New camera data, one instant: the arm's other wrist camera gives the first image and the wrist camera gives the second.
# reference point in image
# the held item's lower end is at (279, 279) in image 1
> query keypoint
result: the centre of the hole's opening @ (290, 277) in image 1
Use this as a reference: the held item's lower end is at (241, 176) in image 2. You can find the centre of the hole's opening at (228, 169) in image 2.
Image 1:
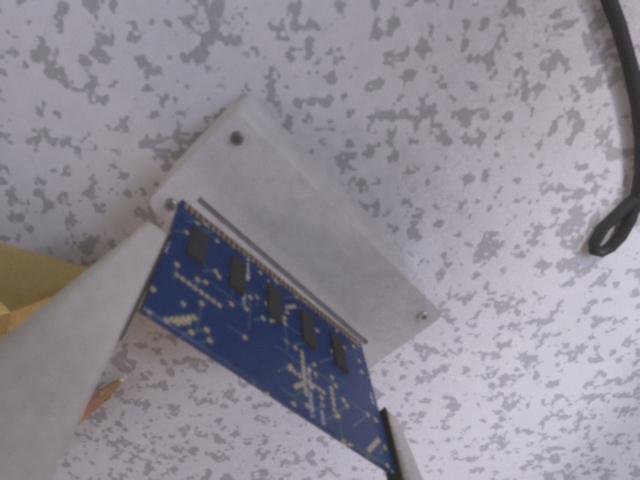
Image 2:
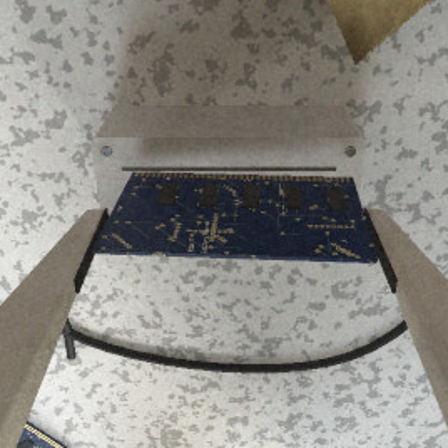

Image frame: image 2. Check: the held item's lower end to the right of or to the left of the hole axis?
Right
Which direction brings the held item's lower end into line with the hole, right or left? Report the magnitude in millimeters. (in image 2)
4.7 mm left
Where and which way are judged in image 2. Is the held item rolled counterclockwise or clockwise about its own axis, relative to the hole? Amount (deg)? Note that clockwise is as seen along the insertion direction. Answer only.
0°
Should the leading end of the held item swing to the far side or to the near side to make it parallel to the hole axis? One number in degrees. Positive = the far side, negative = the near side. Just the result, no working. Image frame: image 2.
0
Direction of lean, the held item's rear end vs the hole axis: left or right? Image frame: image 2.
Left
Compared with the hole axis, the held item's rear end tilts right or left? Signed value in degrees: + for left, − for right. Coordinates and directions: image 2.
+3
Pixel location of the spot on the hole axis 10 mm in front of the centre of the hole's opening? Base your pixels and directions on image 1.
(290, 294)
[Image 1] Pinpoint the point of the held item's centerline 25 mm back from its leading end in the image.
(282, 330)
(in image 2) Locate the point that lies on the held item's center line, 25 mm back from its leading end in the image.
(237, 210)
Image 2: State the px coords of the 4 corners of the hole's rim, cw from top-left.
(125, 166), (332, 166), (332, 171), (125, 171)
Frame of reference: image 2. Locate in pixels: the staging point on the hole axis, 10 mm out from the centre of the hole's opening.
(228, 181)
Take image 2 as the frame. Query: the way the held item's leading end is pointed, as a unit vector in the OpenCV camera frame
[0.06, -0.47, 0.88]
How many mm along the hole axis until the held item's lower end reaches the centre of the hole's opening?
6.4 mm
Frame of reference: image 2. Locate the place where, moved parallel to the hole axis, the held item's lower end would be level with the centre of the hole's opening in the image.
(241, 168)
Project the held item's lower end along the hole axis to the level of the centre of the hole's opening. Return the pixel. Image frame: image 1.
(279, 269)
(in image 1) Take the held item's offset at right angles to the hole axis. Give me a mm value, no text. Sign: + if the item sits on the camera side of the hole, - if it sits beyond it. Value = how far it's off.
3.2
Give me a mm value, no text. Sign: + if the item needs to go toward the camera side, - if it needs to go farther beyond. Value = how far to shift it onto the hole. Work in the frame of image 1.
-3.2
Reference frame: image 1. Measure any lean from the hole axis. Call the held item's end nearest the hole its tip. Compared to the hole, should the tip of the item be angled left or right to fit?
Right.
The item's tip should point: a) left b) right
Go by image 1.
b
